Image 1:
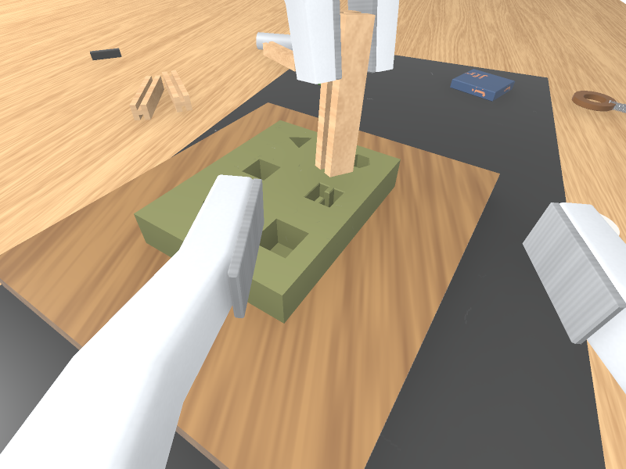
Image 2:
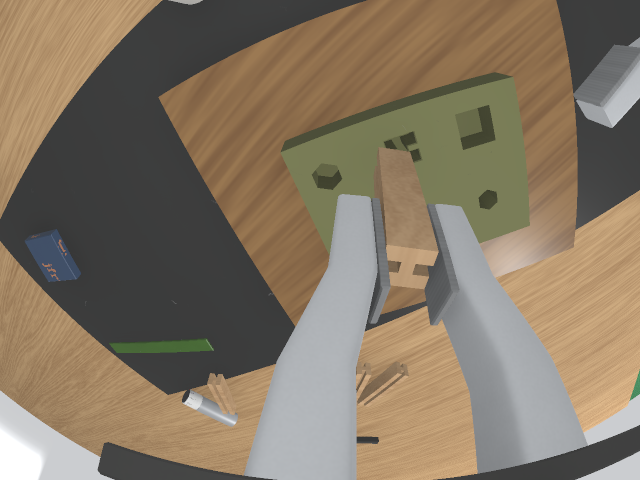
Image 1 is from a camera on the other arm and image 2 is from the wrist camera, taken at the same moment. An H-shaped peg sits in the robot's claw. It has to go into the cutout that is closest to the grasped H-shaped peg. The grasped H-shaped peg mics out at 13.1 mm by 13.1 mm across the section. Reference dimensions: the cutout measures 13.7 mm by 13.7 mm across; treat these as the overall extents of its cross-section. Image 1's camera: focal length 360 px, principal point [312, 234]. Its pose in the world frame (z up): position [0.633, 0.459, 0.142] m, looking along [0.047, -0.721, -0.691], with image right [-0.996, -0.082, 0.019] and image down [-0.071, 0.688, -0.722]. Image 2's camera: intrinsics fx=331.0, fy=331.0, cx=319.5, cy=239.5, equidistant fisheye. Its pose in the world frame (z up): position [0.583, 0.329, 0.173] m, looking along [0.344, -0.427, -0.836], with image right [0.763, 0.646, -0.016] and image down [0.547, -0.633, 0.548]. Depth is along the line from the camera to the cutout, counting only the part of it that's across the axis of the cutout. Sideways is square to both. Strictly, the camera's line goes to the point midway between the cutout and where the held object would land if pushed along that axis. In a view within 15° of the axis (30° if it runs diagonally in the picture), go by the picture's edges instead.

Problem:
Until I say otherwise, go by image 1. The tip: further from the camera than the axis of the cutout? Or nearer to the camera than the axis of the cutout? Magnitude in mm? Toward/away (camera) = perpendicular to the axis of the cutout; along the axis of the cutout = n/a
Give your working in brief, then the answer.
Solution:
Image 1: tip at [333, 168], cutout at [324, 194]
Image 2: tip at [391, 163], cutout at [403, 150]
Let g be the gap along the axis, d the offset away from image 1's camera, and s the offset to the right in image 1
s ≈ 3.7 mm
In image 1 it looks 12.4 mm out along the axis: 0.8 g + 0.61 d - 0.01 s = 12.4
In image 2 it looks -7.1 mm across the axis (right is positive): -0.98 d - 0.21 s = -7.1
Solving: g = 10.6 mm, d = 6.5 mm
Final answer: further, 6.5 mm

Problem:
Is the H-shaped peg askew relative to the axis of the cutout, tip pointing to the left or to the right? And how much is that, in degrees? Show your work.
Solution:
Tip at [333, 168]
50 mm back along its center line: [346, 53]
If it were straight, that would be at [341, 57]
The difference has a component of 4.6 px to the right
At about 2.58 px/mm, that's 4.6 / 2.58 = 1.8 mm
Its tail end leans asin(1.8 / 50) = 2° that way, so its tip points to the left
Final answer: left, 2°

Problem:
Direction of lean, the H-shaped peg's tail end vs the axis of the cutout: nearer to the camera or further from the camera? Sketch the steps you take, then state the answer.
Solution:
Tip at [333, 168]
50 mm back along its center line: [346, 53]
If it were straight, that would be at [341, 57]
The difference has a component of 5.1 px further from the camera
At about 0.85 px/mm, that's 5.1 / 0.85 = 6.0 mm
Its tail end leans asin(6.0 / 50) = 7° that way, so its tip points nearer to the camera
Final answer: further

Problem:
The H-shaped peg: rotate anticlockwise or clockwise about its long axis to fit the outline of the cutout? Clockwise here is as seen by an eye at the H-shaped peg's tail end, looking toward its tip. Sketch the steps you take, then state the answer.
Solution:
Across its tip, its midline runs from [322, 171] to [344, 166]
Matched to the cutout, that would run from [326, 173] to [340, 163]
So it's rolled about 27° clockwise
Final answer: anticlockwise

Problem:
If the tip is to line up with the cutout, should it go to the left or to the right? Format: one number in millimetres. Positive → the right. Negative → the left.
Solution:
-3.7

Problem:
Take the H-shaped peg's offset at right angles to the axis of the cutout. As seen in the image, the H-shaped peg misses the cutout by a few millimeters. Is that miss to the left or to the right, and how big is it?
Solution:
To the right, 3.7 mm
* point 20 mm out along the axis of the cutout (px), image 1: [326, 158]
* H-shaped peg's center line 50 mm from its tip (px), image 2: [402, 235]
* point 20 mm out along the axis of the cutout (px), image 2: [413, 166]
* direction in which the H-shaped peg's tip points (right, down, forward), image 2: [0.12, -0.60, 0.79]
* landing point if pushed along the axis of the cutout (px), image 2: [387, 155]
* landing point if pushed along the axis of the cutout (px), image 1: [332, 186]

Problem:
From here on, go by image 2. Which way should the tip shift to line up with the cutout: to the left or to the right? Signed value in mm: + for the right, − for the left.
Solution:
+7.2

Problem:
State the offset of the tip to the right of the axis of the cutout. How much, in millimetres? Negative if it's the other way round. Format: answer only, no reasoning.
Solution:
-7.2
